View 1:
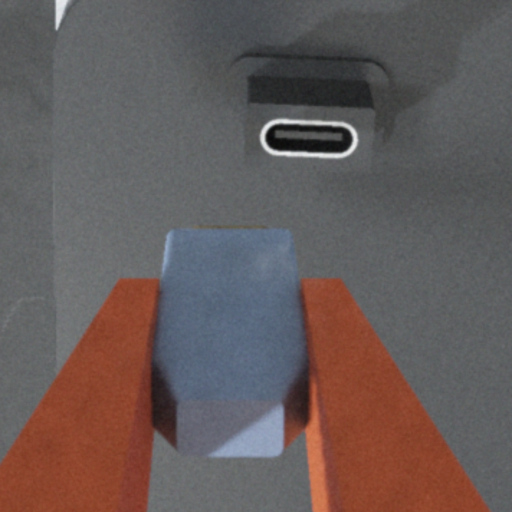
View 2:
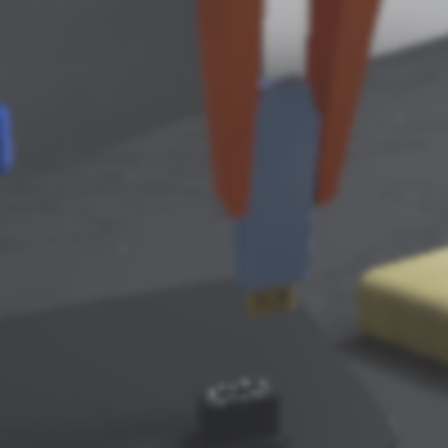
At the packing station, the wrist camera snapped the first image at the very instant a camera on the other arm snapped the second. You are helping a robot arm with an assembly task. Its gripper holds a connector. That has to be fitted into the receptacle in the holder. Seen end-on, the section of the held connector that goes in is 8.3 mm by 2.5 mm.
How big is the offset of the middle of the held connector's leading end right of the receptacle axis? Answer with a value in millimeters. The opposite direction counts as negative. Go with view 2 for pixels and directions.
5

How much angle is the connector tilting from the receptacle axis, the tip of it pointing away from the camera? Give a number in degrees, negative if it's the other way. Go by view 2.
7.6

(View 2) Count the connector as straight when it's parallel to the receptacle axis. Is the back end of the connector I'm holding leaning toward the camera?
Yes.

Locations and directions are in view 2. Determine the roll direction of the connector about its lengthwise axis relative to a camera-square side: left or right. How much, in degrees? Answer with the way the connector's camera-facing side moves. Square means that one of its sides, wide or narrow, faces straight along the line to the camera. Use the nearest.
Unclear from this view: probably between 3.0° left and 38.0° right. A closer look or another angle would help.

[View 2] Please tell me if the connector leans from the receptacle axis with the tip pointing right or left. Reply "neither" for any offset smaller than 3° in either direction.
neither

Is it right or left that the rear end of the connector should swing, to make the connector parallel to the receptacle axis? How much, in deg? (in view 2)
Left, 2.4°

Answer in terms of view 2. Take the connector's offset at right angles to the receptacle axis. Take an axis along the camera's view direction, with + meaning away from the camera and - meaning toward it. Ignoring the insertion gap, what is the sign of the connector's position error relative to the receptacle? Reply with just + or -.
+

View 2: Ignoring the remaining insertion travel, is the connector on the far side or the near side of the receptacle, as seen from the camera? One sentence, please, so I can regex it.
It is on the far side.

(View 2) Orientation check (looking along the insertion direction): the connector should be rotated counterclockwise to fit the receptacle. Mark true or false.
False

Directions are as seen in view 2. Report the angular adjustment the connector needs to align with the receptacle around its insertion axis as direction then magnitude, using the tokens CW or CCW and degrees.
CW 2.6
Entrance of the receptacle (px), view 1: (309, 138)
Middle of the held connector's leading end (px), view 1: (230, 237)
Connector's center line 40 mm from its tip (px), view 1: (230, 416)
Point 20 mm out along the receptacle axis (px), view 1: (318, 225)
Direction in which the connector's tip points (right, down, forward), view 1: [0.00, -0.34, 0.94]
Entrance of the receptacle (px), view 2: (237, 391)
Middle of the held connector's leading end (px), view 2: (268, 310)
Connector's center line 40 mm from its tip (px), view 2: (280, 93)
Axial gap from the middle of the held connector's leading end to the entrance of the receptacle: 11 mm
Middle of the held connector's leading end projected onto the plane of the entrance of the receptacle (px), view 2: (269, 366)
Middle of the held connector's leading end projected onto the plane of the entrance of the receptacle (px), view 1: (230, 191)
